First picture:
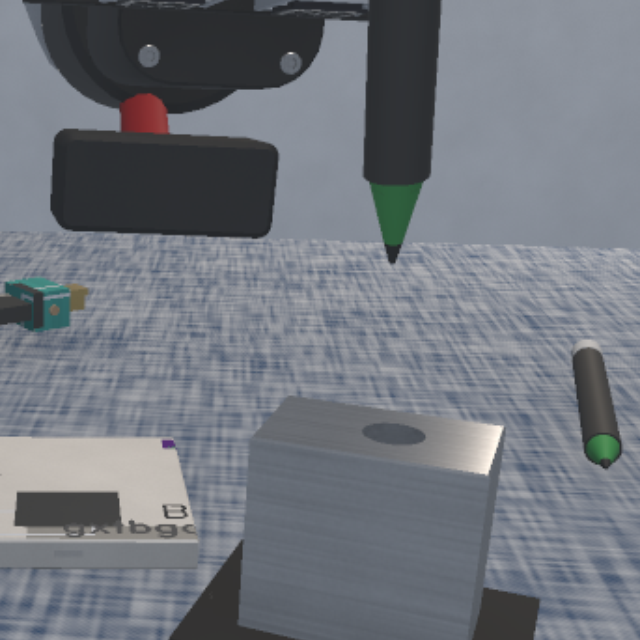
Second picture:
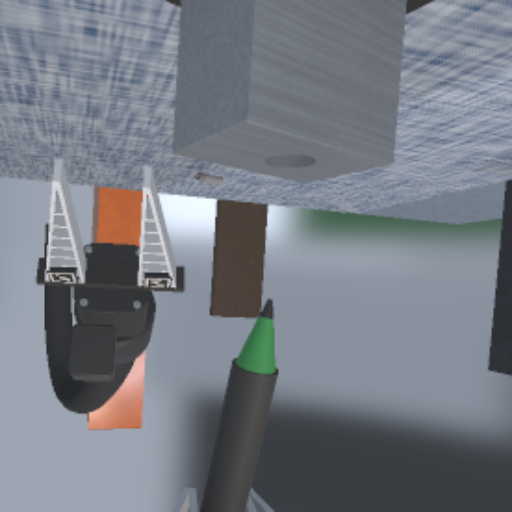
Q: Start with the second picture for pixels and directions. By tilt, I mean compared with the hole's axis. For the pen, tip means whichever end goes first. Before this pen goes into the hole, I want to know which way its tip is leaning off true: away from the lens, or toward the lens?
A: Toward the lens

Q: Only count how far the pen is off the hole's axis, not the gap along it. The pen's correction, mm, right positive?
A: 2 mm

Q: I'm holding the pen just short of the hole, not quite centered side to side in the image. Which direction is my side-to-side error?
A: Leftward.

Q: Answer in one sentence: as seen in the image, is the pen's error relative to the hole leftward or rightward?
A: Its error is leftward.

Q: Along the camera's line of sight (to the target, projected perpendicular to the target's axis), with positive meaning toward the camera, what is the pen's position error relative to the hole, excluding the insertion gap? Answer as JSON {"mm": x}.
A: {"mm": 3}

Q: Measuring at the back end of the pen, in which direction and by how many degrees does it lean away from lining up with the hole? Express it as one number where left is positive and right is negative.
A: +9°

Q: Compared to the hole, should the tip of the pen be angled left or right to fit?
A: Left.

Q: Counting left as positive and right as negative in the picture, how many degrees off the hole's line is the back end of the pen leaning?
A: 9°
